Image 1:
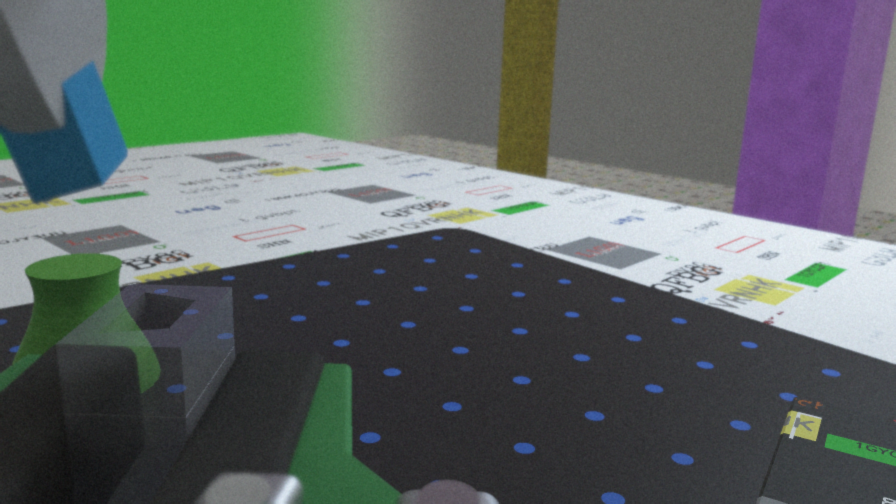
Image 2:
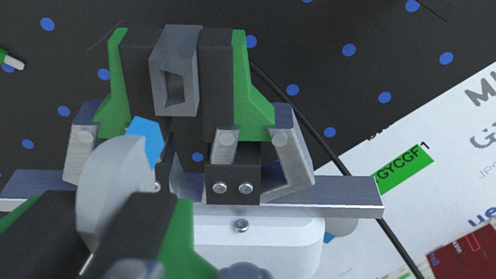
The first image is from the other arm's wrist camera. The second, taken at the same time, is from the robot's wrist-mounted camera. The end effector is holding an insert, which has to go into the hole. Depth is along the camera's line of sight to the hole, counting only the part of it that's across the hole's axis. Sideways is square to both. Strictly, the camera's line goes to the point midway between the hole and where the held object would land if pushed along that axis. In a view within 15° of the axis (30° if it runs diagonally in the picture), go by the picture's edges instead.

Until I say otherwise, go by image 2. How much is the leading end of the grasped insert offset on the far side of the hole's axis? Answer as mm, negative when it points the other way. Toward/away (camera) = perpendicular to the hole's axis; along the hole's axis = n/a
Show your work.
Image 2: tip at (151, 132), hole at (172, 89)
Image 1: tip at (87, 175), hole at (153, 312)
Let g be the gap along the axis, d the offset away from image 2's camera, and s the offset to the right in image 2
s ≈ -1.4 mm
In image 2 it looks 10.8 mm out along the axis: 0.5 g + 0.87 d + 0.01 s = 10.8
In image 1 it looks 11.8 mm out along the axis: 0.94 g - 0.25 d - 0.24 s = 11.8
Solving: g = 13.4 mm, d = 4.7 mm
So: 4.7
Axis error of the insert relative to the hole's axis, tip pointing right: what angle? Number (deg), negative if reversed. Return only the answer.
6
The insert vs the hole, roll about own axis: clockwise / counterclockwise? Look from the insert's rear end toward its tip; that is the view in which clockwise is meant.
Counterclockwise
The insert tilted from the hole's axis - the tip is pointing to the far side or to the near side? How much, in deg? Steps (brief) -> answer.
If it were straight, the insert would be seen about 36° from end-on
It's seen about 52° from end-on
Its rear end leans 52 - 36 = 16° to the far side, so its tip points to the near side
So: Near side, 16°
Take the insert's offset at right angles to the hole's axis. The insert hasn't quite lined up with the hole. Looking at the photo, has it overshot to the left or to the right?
It has overshot to the left.
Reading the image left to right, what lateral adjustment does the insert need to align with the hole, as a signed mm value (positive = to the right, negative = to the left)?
+1.4 mm
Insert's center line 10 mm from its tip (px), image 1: (38, 56)
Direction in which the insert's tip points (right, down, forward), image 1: [0.16, 0.87, 0.47]
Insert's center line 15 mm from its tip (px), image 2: (124, 184)
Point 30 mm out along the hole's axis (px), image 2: (147, 164)
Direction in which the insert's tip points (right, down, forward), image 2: [0.21, -0.71, 0.67]
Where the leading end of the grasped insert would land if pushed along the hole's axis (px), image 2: (162, 102)
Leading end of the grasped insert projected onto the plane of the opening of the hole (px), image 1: (102, 327)
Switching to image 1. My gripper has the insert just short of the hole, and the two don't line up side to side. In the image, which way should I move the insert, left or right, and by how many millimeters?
Right, 4.3 mm
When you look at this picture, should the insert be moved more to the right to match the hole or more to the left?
right
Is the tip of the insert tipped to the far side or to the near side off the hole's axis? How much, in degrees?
Far side, 7°
